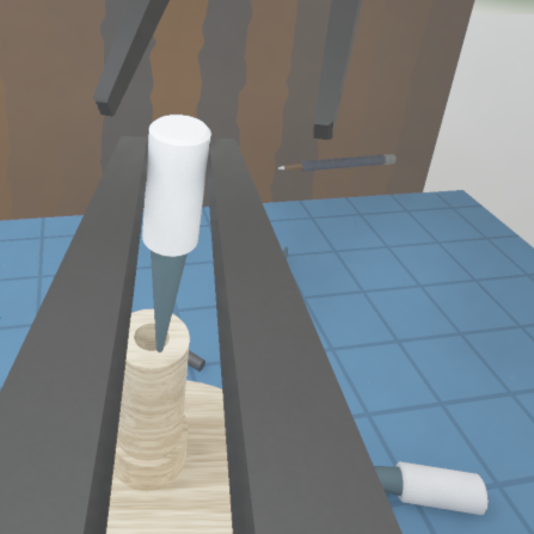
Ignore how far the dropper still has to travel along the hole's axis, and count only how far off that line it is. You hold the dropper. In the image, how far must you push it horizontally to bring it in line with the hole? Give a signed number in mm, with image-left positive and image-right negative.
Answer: +2.8 mm

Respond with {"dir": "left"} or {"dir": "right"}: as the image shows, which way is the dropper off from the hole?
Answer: {"dir": "right"}

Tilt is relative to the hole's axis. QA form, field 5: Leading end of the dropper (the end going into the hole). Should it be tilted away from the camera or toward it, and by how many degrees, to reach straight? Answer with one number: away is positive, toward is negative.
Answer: -1.9°

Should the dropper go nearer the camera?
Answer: No

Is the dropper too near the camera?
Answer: Yes

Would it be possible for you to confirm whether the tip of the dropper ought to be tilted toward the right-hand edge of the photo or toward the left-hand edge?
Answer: It ought to be tilted toward the right-hand edge.
